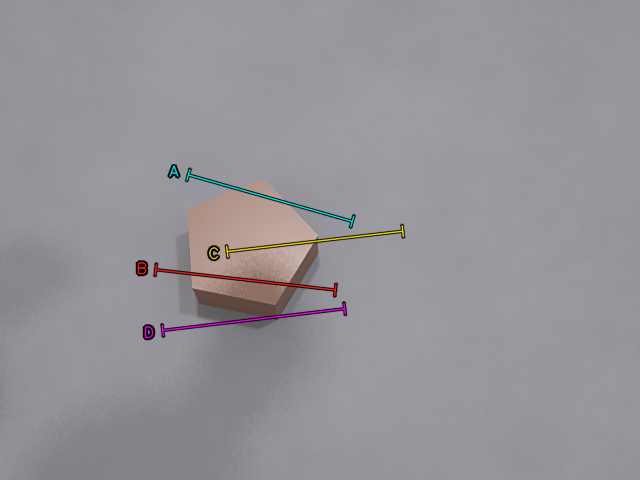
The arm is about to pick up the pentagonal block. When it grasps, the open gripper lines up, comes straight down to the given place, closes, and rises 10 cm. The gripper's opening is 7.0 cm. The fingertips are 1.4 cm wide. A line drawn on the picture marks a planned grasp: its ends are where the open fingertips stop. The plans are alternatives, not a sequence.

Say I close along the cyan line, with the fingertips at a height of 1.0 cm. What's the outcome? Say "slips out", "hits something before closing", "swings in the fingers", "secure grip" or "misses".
slips out

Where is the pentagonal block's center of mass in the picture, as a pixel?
[249, 251]

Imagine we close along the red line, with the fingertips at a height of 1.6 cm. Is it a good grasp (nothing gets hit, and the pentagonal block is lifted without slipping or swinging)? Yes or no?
Yes
